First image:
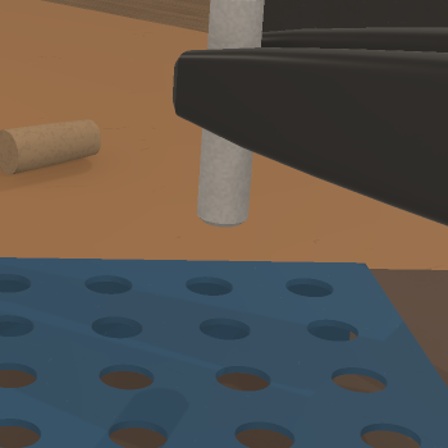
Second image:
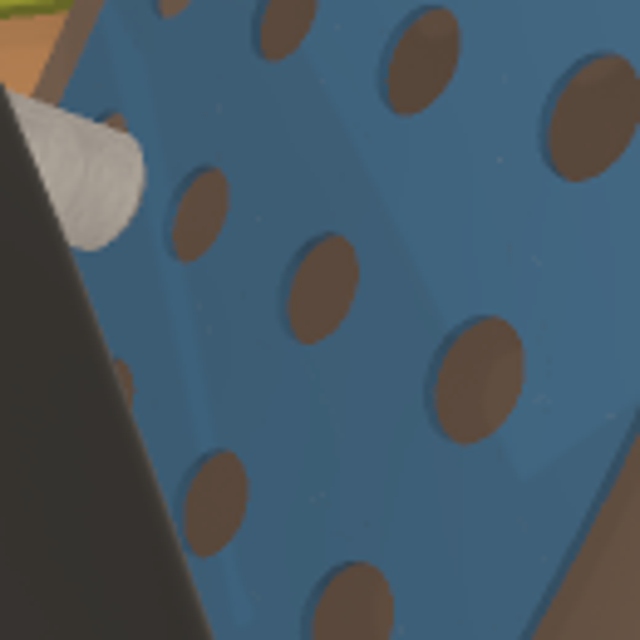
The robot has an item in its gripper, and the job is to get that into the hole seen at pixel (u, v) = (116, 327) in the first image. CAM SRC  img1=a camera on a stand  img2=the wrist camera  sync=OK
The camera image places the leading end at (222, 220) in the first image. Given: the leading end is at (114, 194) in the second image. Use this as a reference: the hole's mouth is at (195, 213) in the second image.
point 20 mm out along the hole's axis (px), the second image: (51, 164)
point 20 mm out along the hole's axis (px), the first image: (120, 246)
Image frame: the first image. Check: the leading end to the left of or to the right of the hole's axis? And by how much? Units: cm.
2.24 cm right
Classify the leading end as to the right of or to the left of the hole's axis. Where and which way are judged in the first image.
right
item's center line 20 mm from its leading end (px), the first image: (227, 135)
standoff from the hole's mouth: 2.57 cm
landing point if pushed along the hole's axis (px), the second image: (317, 259)
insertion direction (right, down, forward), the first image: [-0.02, 0.96, 0.29]
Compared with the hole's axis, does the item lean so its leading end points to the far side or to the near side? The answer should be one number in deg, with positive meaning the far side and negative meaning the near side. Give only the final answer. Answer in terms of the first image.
0
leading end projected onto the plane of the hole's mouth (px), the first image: (215, 324)
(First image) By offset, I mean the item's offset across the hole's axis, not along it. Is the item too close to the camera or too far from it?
Too far
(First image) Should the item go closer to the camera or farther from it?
Closer
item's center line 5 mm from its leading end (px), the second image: (70, 179)
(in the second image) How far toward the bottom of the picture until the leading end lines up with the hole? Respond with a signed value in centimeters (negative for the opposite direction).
-0.08
